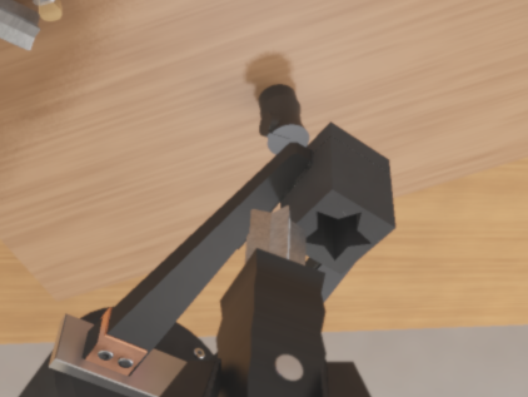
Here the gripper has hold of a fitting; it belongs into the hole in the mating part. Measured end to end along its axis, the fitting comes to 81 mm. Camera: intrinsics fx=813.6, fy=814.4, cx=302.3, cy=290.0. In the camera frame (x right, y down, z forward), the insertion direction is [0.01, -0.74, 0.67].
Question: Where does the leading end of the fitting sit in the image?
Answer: (274, 224)
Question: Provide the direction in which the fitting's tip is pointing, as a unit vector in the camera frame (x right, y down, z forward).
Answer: [0.01, -0.75, 0.66]
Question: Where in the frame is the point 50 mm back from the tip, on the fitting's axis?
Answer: (267, 371)
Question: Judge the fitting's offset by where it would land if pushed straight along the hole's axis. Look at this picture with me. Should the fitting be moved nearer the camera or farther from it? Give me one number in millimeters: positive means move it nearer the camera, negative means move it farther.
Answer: -9.2 mm
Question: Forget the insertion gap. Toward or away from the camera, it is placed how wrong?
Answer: Too much toward the camera
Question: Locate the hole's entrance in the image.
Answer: (337, 234)
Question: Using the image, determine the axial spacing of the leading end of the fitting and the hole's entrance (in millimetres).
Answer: 6.0 mm
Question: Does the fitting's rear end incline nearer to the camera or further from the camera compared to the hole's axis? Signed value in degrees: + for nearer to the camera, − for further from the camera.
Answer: -1
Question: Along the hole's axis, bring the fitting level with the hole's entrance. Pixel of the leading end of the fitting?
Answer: (275, 210)
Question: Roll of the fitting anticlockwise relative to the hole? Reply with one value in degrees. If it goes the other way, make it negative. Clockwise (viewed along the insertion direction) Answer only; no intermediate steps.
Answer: 10
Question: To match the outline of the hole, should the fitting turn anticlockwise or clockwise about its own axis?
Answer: clockwise
